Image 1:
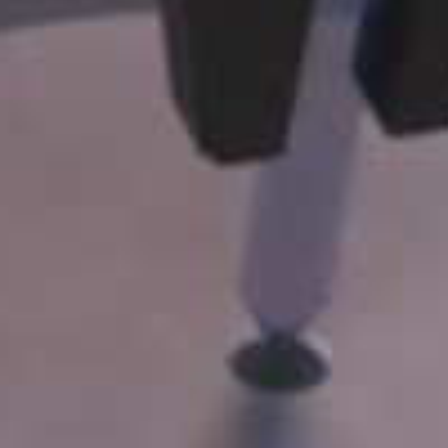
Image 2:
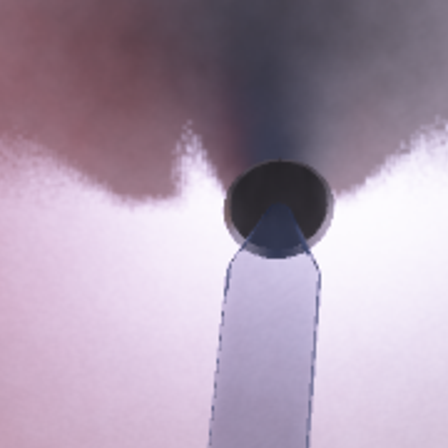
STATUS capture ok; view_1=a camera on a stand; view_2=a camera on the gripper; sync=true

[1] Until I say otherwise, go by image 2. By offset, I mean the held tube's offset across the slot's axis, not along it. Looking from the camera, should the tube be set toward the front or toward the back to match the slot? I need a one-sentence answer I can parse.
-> It should be set toward the back.

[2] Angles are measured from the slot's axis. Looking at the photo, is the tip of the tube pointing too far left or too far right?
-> It's pointing too far right.

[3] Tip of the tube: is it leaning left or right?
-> Right.

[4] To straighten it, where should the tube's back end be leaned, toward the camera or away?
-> It should be leaned toward the camera.

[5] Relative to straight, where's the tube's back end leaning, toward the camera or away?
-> It's leaning away from the camera.
